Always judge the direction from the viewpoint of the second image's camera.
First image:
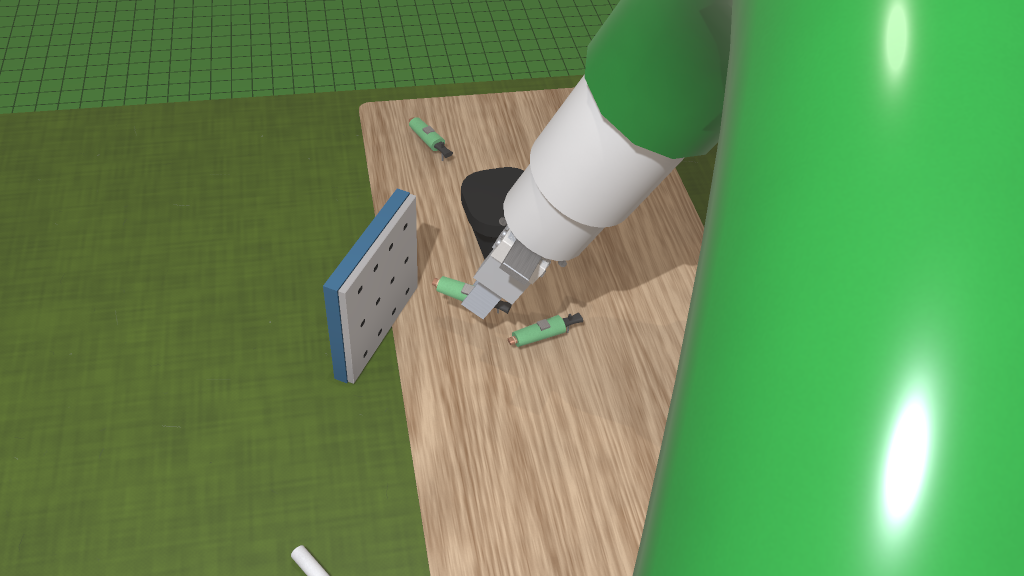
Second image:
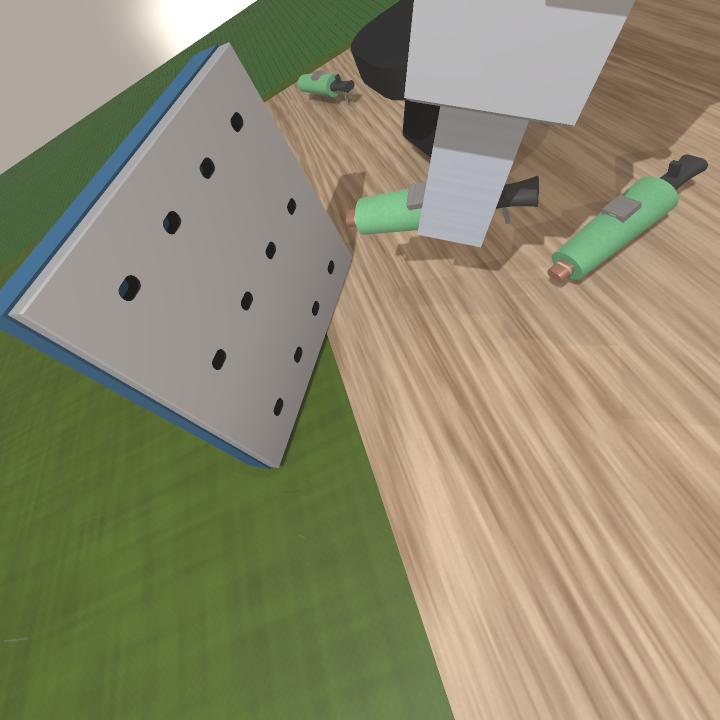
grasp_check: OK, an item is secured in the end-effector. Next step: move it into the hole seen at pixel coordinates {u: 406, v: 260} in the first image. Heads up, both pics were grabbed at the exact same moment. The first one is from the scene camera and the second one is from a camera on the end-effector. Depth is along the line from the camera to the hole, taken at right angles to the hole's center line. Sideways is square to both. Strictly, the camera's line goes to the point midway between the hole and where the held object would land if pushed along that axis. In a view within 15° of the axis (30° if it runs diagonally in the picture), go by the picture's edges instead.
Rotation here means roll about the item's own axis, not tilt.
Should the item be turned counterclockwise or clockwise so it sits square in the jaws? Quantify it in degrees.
clockwise, 14.5°
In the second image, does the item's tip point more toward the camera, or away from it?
away
